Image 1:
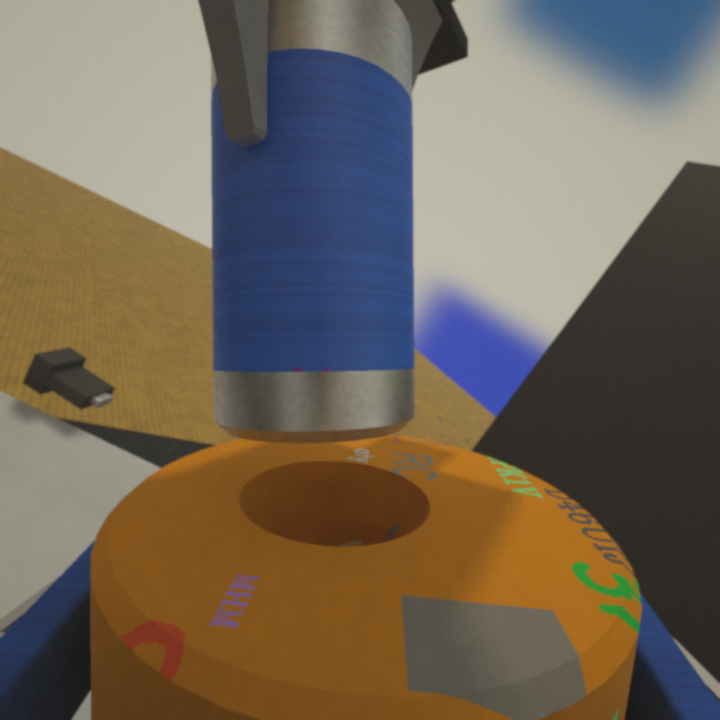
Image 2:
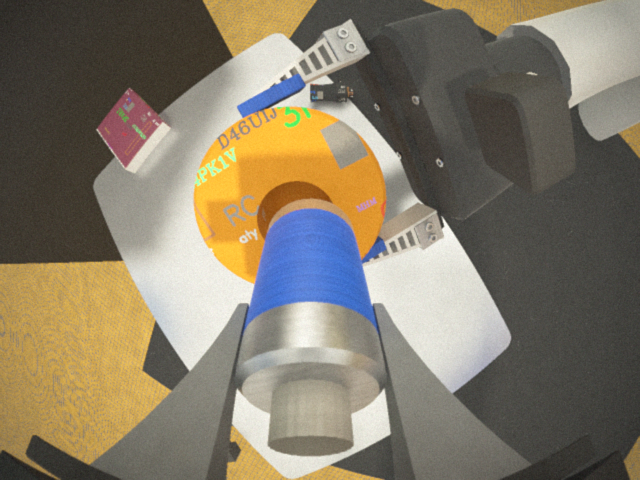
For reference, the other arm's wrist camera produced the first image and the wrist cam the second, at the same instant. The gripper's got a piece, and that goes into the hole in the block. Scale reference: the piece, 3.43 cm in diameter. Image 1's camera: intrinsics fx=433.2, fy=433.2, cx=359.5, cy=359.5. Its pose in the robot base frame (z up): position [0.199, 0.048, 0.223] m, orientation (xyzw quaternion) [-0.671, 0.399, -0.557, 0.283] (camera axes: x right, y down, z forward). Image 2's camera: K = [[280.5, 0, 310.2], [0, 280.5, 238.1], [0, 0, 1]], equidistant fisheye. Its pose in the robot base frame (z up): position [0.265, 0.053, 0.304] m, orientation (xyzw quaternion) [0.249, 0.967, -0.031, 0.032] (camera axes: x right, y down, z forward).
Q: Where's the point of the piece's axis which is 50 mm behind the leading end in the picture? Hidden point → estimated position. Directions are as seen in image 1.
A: [314, 142]
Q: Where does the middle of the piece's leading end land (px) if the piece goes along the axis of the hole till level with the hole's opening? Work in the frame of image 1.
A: [312, 502]
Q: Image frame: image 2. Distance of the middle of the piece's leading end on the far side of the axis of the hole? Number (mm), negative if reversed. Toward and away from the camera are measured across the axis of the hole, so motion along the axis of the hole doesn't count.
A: 2.1
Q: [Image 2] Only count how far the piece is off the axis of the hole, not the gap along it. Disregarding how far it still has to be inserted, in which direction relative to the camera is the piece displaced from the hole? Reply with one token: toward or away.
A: away
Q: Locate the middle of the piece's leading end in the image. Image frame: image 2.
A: [310, 235]
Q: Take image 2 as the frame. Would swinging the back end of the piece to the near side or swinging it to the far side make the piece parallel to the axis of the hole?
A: Near side
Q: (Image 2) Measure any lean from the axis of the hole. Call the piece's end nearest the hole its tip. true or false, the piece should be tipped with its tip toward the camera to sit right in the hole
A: false
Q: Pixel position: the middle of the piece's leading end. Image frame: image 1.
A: [316, 426]
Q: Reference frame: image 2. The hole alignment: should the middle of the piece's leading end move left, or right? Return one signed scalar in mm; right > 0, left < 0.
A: -5.1
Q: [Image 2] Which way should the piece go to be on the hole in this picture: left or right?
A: left
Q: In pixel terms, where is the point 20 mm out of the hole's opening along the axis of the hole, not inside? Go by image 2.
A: [297, 238]
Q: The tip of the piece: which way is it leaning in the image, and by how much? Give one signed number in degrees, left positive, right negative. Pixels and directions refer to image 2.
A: -4°
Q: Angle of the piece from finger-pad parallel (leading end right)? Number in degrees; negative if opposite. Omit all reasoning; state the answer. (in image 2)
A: 0
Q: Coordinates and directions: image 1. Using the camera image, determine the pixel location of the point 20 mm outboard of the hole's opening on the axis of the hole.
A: [342, 390]
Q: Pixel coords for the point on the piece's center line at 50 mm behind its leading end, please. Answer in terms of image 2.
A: [310, 336]
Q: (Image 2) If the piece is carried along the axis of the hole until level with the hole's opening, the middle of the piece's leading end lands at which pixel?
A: [308, 223]
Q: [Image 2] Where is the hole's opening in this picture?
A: [296, 220]
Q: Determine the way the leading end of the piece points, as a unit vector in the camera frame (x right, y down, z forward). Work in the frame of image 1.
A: [0.01, 1.00, 0.00]
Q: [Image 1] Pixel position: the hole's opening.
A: [335, 494]
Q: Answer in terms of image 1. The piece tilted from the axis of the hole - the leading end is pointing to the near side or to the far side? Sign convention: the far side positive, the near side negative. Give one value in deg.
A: -7
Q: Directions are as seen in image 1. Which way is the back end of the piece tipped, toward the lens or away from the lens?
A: Away from the lens
